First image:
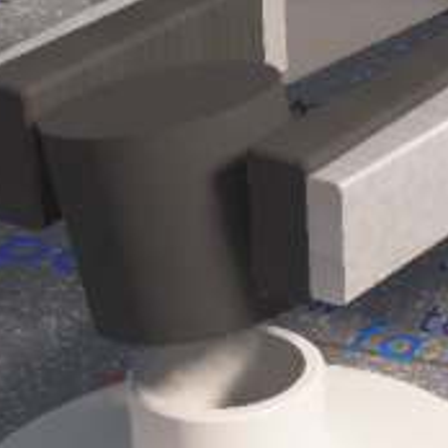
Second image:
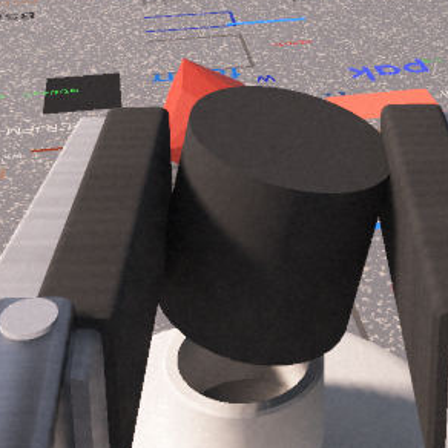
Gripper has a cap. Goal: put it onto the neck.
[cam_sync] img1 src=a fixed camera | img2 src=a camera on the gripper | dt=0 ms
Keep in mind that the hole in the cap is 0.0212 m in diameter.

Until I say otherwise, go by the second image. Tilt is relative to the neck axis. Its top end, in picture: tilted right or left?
right

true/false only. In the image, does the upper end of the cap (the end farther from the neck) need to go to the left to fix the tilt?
true

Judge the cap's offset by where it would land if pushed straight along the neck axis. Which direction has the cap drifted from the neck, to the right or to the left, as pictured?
It has drifted to the right.
